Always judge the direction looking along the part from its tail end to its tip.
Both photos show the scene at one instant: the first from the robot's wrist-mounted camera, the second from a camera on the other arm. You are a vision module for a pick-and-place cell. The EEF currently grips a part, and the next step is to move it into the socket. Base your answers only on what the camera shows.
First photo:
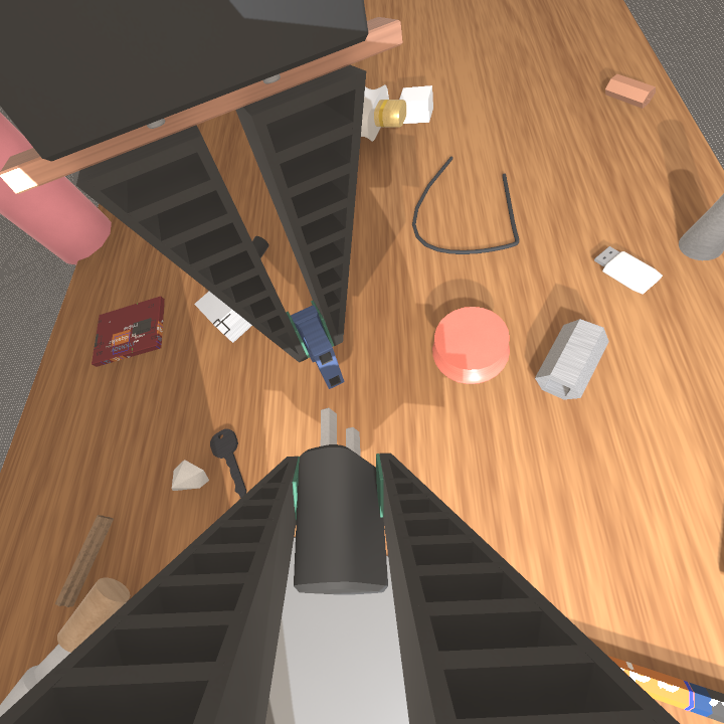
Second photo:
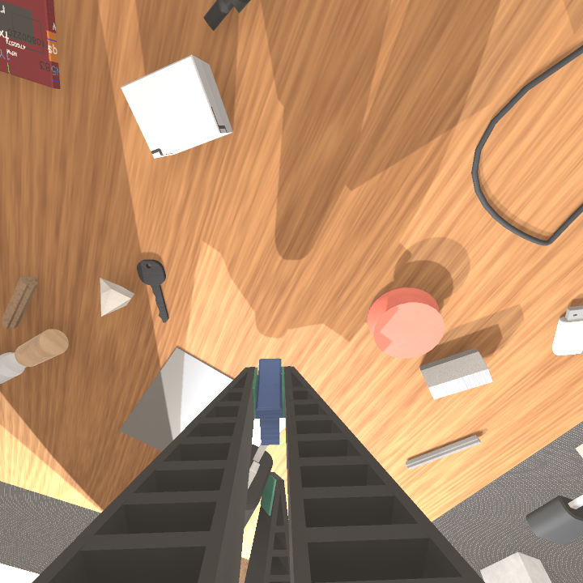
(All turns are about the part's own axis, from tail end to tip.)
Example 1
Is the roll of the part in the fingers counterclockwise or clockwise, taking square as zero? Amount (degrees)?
counterclockwise, 26 degrees

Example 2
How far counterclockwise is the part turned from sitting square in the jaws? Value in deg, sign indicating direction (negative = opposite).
+26

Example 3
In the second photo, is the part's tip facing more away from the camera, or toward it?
toward
